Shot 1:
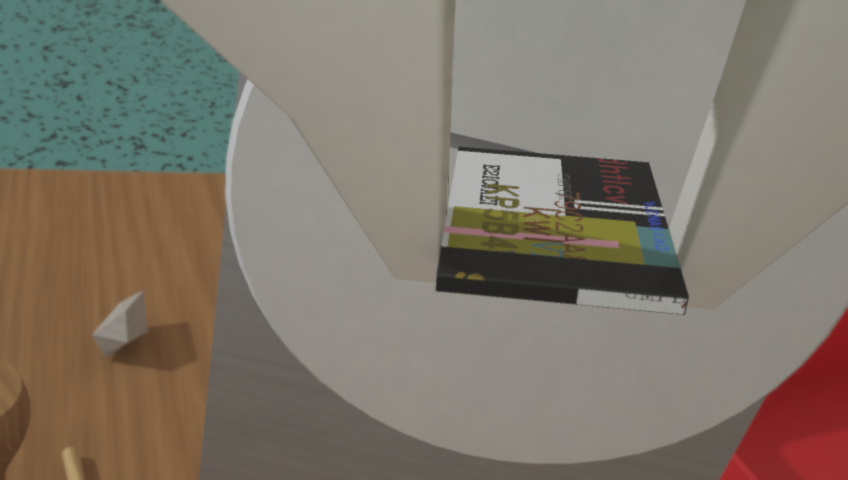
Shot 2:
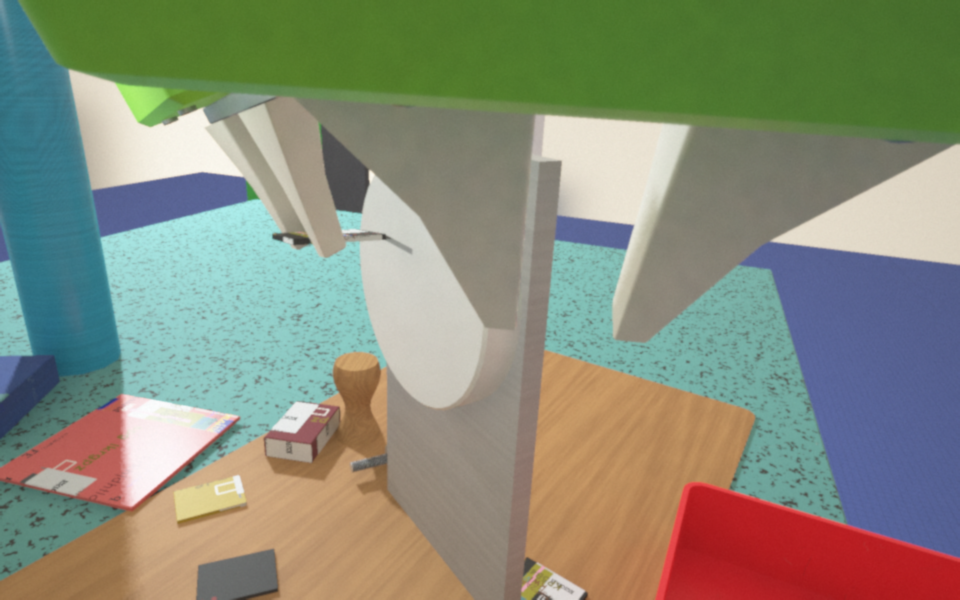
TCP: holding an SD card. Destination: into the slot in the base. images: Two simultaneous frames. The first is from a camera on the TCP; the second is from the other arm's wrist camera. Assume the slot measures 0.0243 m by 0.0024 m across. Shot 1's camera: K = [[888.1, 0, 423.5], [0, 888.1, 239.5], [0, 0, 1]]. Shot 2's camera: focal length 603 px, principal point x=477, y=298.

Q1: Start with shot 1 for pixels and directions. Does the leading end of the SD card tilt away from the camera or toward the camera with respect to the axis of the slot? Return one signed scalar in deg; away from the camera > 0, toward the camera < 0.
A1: 3
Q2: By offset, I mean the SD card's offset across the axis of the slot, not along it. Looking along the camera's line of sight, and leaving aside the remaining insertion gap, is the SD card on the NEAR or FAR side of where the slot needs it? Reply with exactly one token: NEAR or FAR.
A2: NEAR
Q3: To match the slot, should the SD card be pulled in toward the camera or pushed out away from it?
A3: Pushed out
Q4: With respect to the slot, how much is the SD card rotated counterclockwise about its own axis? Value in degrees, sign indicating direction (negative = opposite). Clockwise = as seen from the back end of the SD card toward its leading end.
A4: 9
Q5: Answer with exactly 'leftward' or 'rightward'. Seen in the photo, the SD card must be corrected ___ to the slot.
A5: leftward
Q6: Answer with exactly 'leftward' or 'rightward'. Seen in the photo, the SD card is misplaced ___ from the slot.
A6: rightward
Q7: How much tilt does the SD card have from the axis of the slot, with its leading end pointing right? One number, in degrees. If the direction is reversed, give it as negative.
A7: 0
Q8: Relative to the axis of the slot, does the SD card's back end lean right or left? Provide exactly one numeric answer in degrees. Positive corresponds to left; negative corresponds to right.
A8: 0
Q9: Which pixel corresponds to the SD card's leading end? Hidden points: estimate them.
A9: x=552, y=161
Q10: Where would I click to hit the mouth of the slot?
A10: x=484, y=148
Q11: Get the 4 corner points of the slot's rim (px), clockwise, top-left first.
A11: x=404, y=121, x=568, y=160, x=563, y=174, x=401, y=136
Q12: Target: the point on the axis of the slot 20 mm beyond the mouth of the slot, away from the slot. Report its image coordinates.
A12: x=476, y=217
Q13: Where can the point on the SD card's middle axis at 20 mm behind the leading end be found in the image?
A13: x=556, y=235
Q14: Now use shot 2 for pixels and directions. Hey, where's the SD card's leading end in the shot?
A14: x=371, y=234
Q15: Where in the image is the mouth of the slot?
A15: x=397, y=244
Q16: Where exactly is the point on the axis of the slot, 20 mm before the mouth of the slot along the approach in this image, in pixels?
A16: x=348, y=250
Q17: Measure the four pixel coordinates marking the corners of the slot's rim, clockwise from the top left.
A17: x=383, y=233, x=412, y=248, x=412, y=255, x=383, y=239
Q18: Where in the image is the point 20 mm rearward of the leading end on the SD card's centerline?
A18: x=317, y=237
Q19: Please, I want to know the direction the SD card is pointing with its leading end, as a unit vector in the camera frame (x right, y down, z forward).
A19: [0.83, -0.11, 0.55]
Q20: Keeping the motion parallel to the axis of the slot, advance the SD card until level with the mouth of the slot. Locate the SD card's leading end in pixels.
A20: x=407, y=230
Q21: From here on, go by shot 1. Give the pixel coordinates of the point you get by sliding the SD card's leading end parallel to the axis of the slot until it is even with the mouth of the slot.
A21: x=550, y=116
